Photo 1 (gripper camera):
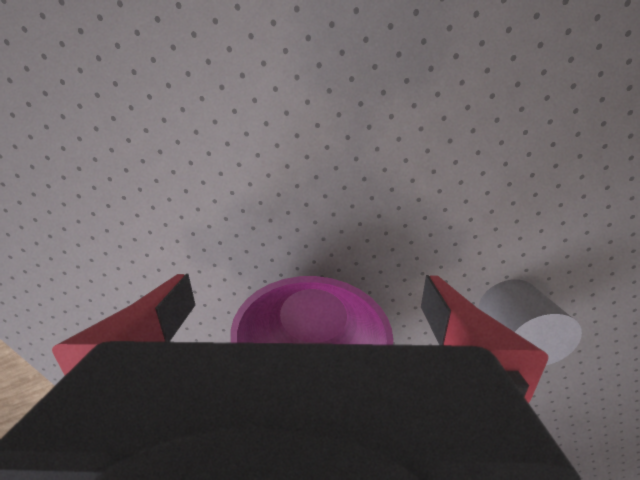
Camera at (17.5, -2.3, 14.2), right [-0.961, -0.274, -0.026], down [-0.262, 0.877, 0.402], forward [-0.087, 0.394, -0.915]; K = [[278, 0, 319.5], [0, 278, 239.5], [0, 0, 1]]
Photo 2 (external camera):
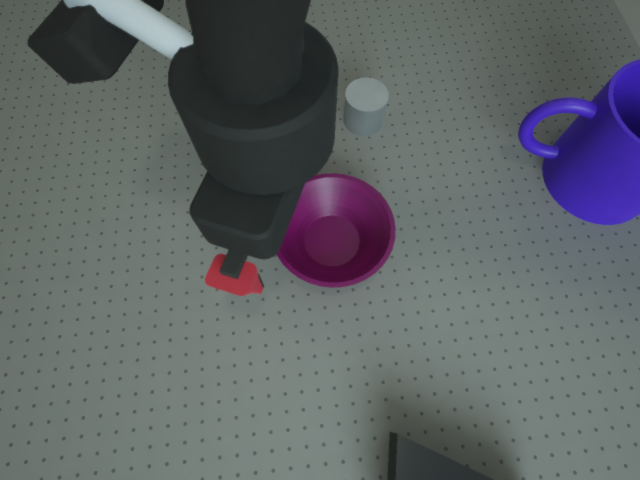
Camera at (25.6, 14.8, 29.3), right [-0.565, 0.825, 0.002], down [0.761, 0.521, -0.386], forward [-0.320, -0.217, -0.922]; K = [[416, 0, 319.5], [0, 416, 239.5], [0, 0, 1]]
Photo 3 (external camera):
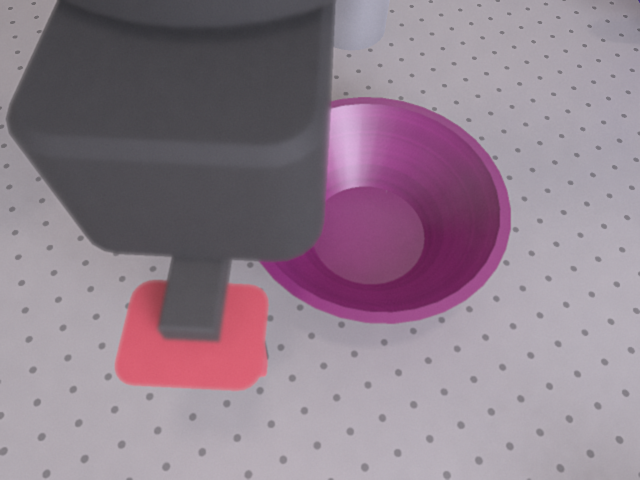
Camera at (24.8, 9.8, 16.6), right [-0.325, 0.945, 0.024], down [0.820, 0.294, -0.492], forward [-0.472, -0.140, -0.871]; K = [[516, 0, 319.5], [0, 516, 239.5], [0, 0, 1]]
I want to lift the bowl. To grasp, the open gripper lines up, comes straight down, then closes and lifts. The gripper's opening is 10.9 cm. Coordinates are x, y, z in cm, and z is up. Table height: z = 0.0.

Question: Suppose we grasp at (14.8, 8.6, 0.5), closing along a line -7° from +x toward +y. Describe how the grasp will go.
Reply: It's held firmly, and lifts cleanly.
